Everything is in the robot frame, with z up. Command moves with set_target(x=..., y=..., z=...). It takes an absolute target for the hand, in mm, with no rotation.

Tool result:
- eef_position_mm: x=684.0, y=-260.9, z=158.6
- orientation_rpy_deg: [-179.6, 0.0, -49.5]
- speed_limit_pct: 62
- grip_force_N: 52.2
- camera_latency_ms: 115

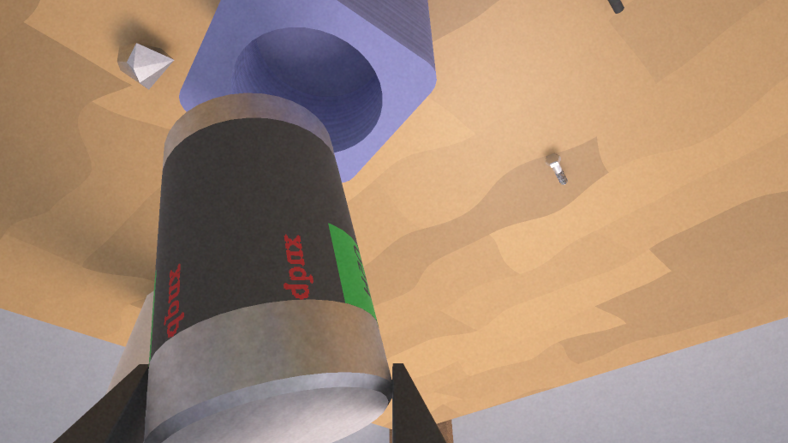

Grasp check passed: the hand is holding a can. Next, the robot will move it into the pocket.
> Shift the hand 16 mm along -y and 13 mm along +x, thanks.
set_target(x=697.0, y=-276.9, z=158.6)
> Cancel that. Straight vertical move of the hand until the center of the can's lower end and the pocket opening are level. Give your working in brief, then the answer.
Now at x=684.0, y=-260.9, z=158.6
Move by x=0.0, y=0.0, z=-26.6
x: 684.0 + 0.0 = 684.0
y: -260.9 + 0.0 = -260.9
z: 158.6 - 26.6 = 132.0
Answer: set_target(x=684.0, y=-260.9, z=132.0)
